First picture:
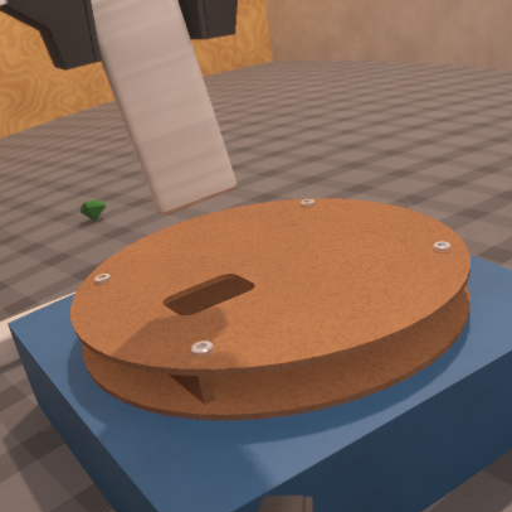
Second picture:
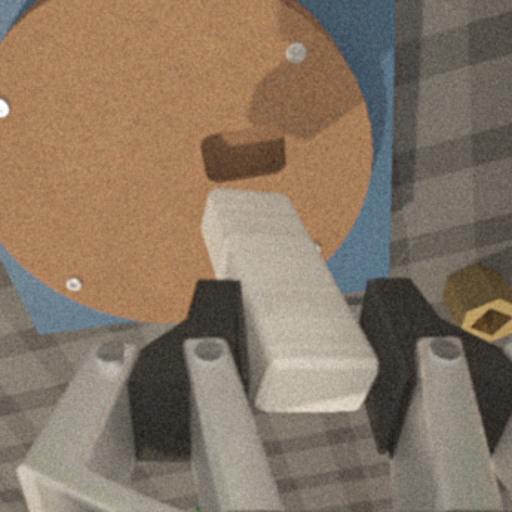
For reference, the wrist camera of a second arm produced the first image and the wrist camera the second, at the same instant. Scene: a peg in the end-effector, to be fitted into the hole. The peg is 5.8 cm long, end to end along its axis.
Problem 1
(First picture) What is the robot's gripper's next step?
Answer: Tilt the peg's tail end 8° right and 4° to the far side, pivoting on its leading end. Twist it 22° counterclockwise, as seen from its tail end. Shift the peg 2 mm left. Then push it straight in.

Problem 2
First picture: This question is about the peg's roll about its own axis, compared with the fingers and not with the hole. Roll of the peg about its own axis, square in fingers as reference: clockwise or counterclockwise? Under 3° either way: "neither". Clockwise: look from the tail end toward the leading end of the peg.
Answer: clockwise
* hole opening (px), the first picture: (208, 293)
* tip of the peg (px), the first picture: (196, 195)
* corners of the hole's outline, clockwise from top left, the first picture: (157, 301), (229, 271), (260, 286), (184, 318)
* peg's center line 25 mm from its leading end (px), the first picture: (165, 109)
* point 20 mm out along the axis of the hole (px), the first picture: (195, 226)
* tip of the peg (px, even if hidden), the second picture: (243, 211)
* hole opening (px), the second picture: (244, 154)
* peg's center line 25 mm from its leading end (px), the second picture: (270, 272)
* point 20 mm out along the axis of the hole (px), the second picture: (249, 192)
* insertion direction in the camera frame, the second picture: [0.00, -0.62, 0.79]
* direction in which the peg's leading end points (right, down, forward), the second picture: [-0.16, -0.58, 0.80]
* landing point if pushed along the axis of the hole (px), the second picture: (237, 155)
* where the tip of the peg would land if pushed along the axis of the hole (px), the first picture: (214, 291)

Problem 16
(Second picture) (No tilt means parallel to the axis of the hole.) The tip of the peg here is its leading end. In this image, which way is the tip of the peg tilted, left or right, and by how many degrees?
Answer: Left, 9 degrees

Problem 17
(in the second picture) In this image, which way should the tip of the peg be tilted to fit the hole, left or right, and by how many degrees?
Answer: Right, 9 degrees
